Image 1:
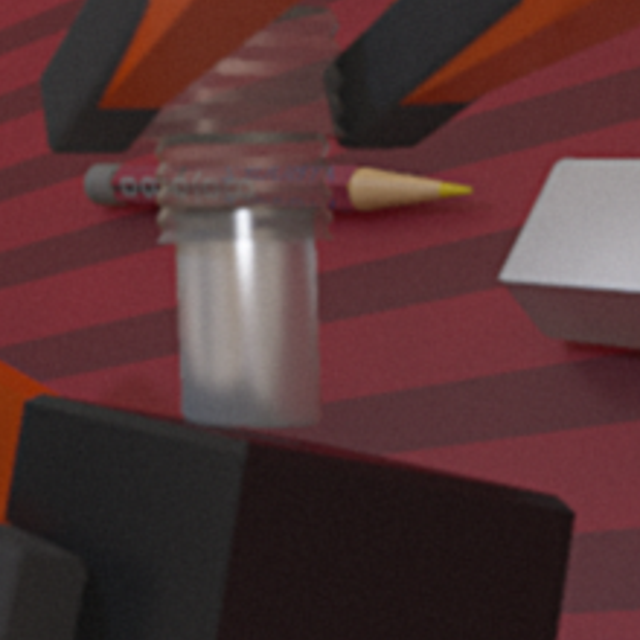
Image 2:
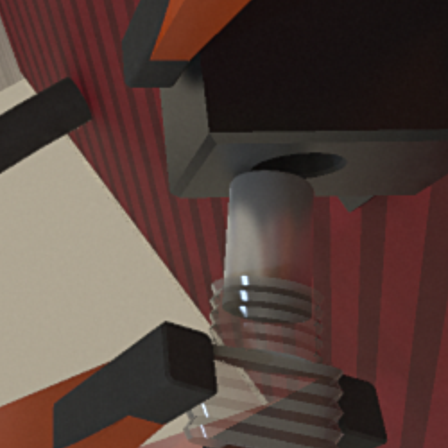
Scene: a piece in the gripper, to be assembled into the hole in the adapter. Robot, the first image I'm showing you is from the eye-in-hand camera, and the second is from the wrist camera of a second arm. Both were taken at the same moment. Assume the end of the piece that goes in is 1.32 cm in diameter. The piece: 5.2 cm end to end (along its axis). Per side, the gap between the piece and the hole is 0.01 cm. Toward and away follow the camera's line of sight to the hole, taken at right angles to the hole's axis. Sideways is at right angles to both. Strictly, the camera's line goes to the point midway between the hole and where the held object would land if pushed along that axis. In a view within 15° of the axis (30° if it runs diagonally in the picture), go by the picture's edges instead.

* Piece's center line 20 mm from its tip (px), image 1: (243, 225)
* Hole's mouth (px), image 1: (234, 431)
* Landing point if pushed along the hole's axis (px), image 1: (248, 435)
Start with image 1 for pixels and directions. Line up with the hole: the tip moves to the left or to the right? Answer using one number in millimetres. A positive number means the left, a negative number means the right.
1
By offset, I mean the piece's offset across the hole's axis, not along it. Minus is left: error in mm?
1 mm
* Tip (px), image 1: (251, 420)
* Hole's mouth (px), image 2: (298, 167)
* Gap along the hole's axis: 2 mm
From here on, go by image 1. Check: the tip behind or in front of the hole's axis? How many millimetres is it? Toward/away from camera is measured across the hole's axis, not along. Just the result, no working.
6 mm in front
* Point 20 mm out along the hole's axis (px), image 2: (317, 291)
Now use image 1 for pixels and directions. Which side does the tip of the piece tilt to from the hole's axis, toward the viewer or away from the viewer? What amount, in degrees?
5° away
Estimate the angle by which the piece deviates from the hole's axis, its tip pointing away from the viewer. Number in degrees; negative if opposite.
5
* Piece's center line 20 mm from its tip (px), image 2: (266, 303)
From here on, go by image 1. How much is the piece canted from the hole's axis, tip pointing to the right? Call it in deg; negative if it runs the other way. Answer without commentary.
11
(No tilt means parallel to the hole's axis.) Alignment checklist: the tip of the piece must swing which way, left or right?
left
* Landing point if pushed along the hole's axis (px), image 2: (270, 176)
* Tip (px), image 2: (271, 185)
